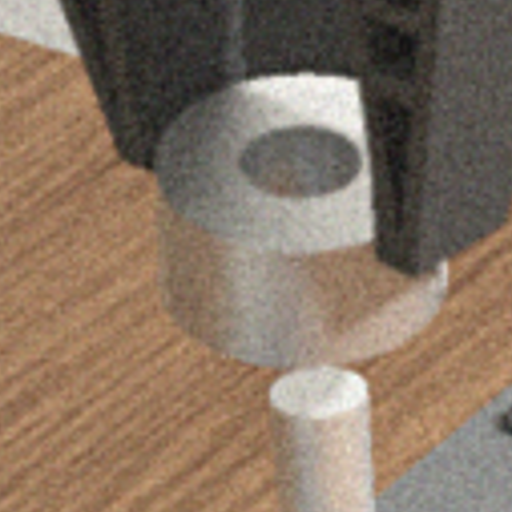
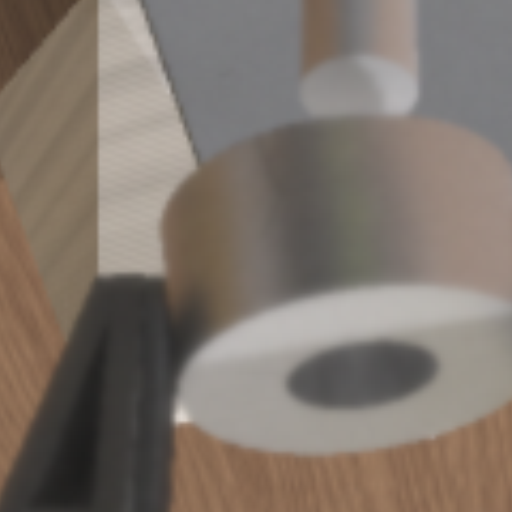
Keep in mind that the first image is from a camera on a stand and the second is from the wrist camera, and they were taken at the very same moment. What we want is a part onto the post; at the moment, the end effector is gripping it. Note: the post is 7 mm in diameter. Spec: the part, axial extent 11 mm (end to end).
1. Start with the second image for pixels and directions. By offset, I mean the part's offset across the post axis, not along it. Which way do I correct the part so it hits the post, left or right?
right
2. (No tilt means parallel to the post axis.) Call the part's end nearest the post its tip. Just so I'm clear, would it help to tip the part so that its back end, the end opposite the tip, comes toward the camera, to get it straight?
Yes
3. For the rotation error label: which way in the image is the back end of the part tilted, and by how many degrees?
Right, 7.6°
